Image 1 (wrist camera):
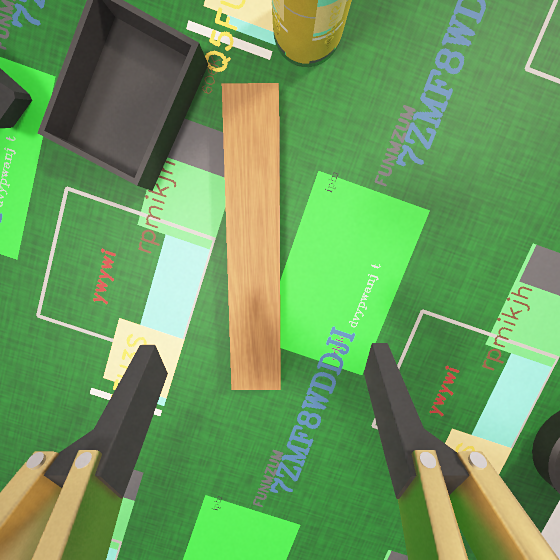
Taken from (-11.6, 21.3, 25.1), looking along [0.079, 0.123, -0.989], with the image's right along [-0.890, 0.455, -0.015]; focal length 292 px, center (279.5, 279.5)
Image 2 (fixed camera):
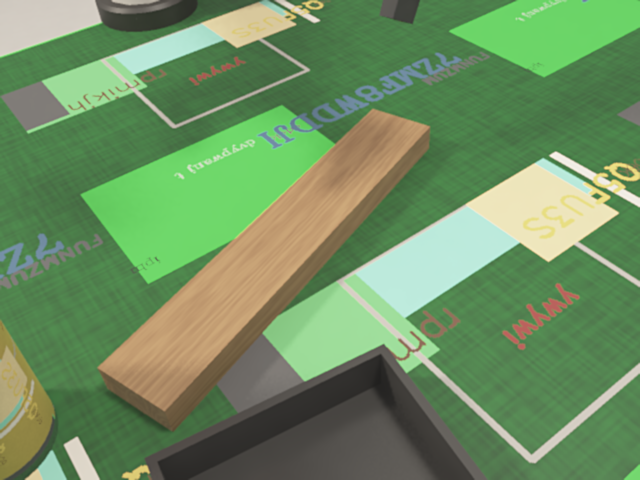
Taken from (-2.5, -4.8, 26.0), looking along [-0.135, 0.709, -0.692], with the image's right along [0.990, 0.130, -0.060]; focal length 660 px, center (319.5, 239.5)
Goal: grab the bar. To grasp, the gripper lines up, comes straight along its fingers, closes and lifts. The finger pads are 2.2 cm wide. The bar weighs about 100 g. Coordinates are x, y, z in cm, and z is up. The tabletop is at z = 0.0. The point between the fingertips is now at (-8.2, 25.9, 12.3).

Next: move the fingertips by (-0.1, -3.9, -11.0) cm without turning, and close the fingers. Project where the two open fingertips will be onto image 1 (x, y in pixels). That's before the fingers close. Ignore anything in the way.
(194, 263) and (310, 262)

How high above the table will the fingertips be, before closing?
1.3 cm

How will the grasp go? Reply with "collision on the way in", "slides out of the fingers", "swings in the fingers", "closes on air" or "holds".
holds

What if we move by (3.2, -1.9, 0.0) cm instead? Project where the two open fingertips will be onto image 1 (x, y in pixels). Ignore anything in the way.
(82, 354) and (286, 352)

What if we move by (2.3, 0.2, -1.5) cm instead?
(138, 370) and (320, 369)

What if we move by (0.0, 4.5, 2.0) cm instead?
(196, 472) and (426, 472)

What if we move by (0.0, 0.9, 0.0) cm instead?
(172, 376) and (375, 375)

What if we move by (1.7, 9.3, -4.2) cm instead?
(238, 465) and (385, 465)

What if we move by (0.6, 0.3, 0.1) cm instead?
(153, 372) and (358, 371)

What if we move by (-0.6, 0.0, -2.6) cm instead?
(190, 335) and (363, 334)

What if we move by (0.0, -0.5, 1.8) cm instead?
(137, 368) and (375, 367)
